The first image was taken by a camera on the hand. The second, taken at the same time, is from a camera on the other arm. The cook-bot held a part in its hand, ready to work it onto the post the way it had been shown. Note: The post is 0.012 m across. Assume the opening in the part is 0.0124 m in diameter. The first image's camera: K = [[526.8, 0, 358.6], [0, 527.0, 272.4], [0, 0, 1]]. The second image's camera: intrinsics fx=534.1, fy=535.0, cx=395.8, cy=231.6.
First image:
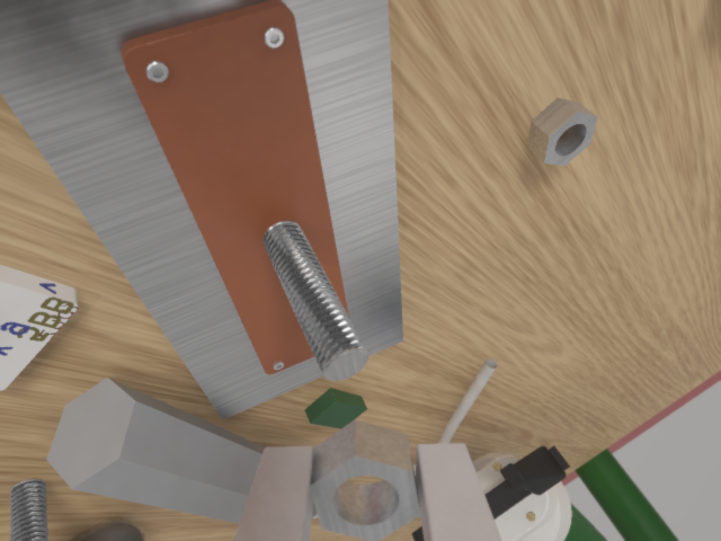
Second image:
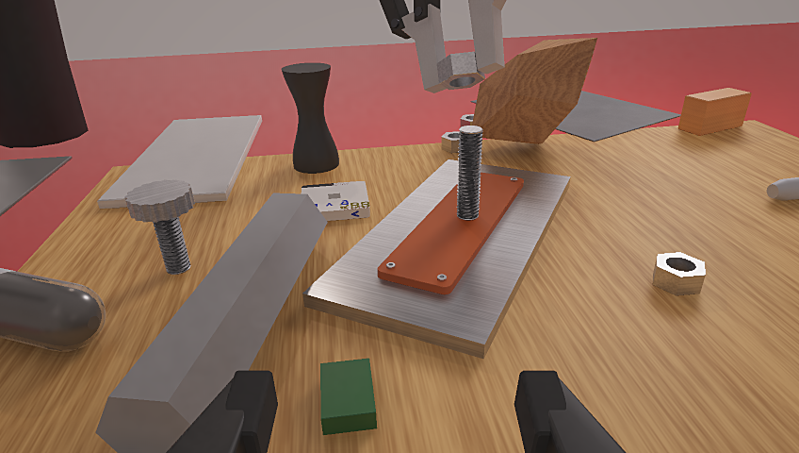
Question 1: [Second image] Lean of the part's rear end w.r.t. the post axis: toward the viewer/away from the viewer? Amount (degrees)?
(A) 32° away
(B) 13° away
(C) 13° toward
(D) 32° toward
A
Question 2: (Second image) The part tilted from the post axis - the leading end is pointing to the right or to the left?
Right
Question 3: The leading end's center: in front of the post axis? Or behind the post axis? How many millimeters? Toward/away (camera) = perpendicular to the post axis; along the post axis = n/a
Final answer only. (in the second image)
2 mm behind
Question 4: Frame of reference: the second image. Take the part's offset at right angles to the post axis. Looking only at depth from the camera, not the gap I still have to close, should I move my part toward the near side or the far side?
Toward the near side.
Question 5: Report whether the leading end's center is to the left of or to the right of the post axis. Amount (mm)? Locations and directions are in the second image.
5 mm left
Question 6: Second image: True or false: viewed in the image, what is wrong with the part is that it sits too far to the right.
False
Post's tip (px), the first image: (346, 366)
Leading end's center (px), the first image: (365, 461)
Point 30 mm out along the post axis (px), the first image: (405, 485)
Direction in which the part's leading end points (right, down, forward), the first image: [0.00, -0.40, 0.92]
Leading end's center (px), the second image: (462, 81)
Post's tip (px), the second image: (470, 128)
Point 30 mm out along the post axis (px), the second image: (473, 66)
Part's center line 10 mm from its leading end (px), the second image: (459, 61)
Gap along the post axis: 22 mm
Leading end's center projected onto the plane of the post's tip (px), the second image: (461, 127)
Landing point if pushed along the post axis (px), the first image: (325, 374)
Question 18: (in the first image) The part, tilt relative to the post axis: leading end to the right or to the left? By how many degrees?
16° right
